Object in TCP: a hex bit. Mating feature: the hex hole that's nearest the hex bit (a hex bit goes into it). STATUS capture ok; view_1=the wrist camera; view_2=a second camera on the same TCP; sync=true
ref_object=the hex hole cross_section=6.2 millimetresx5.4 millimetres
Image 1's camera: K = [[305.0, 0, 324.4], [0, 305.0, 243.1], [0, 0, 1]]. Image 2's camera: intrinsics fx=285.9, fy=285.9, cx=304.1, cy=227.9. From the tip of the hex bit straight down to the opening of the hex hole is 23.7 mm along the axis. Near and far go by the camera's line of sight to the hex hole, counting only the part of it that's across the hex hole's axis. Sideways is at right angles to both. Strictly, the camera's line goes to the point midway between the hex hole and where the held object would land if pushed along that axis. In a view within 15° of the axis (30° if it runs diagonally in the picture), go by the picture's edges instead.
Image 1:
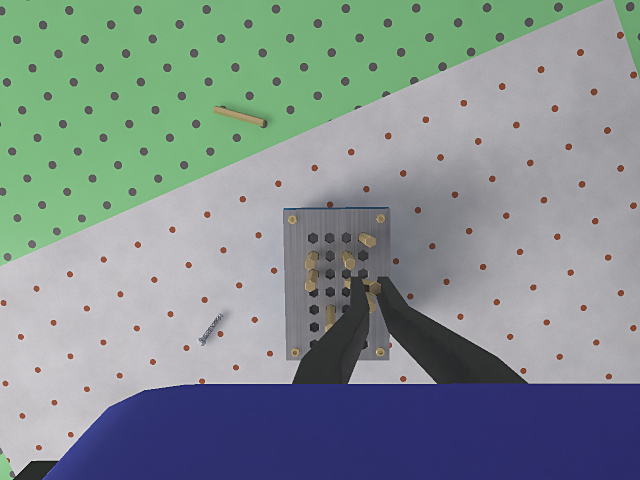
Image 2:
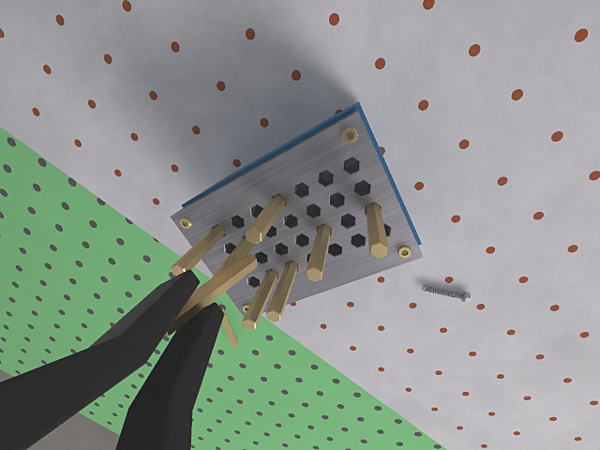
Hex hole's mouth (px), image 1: (346, 274)
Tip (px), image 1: (349, 283)
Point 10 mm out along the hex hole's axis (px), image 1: (347, 277)
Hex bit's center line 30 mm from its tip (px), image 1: (368, 287)
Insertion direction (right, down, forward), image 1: [0.02, -0.08, 1.00]
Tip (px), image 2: (251, 260)
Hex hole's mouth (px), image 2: (269, 231)
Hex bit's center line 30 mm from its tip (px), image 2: (186, 308)
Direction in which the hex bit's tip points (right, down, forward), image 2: [0.38, -0.30, 0.88]
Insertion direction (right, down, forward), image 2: [0.16, -0.42, 0.90]
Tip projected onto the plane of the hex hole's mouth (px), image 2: (270, 231)
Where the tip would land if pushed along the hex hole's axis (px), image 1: (346, 274)
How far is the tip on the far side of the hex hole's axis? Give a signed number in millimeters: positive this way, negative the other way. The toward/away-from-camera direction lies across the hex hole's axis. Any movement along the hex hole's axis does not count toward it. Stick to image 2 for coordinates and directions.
0
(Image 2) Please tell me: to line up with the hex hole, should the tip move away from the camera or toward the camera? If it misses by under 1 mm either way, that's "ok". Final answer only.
ok
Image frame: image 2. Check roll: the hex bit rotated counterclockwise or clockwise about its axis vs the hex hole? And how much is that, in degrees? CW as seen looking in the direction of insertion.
0°
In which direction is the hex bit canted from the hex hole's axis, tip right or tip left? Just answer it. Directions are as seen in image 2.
Right
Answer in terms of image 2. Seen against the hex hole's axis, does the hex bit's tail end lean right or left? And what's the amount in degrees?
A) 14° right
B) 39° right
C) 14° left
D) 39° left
C
